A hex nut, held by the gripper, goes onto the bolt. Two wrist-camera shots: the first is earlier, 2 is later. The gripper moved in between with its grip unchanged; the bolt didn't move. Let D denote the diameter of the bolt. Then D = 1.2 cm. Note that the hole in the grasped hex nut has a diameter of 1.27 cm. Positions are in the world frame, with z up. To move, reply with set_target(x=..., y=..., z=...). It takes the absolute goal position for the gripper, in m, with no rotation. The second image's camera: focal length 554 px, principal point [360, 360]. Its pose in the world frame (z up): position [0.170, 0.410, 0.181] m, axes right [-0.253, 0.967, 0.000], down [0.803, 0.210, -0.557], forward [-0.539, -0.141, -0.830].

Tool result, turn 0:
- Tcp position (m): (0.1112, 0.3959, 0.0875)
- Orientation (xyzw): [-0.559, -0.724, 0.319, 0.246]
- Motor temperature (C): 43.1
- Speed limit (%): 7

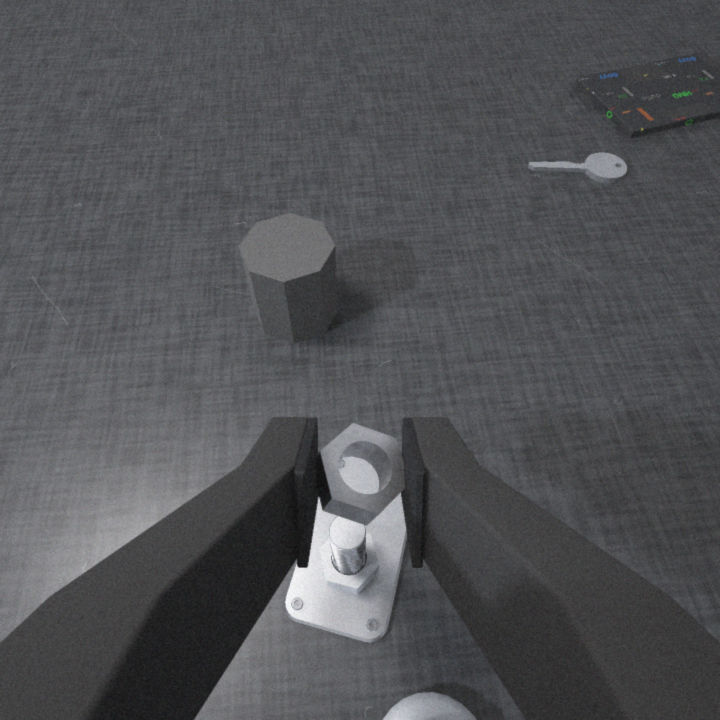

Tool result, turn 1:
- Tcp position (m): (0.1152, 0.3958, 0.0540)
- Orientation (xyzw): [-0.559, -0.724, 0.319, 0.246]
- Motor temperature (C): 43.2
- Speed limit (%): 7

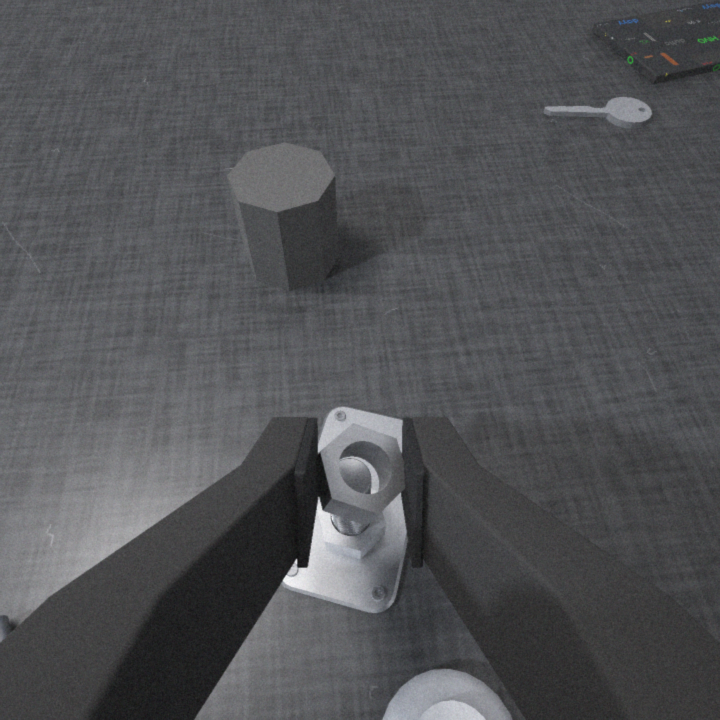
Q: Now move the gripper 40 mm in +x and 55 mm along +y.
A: set_target(x=0.1552, y=0.4508, z=0.0540)
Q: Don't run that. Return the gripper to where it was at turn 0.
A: set_target(x=0.1112, y=0.3959, z=0.0875)
